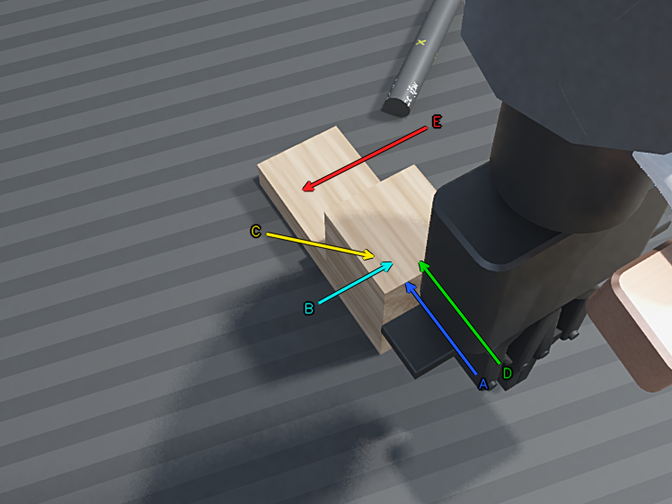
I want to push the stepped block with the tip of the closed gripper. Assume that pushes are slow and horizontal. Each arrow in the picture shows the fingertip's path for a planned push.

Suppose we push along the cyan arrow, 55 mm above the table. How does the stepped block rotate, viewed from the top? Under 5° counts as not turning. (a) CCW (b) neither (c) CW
a
